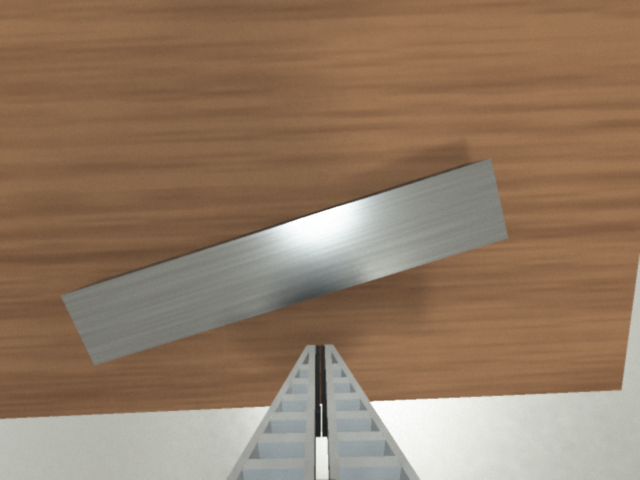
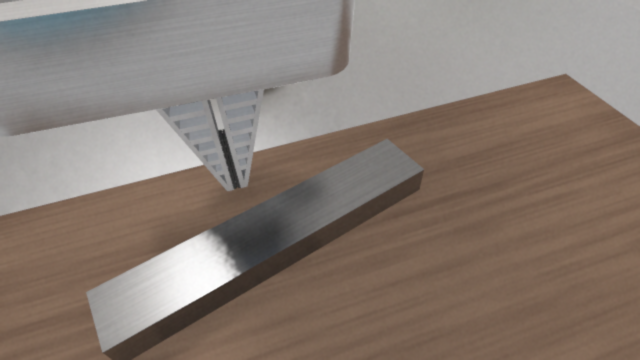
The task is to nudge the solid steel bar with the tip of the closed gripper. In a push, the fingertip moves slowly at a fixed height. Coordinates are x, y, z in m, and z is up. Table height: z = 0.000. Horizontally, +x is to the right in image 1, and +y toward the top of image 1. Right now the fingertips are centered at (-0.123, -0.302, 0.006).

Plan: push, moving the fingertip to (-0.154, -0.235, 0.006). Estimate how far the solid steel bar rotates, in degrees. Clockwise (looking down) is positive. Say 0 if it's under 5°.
22

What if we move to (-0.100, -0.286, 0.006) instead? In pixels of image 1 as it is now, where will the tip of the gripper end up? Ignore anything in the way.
(377, 319)
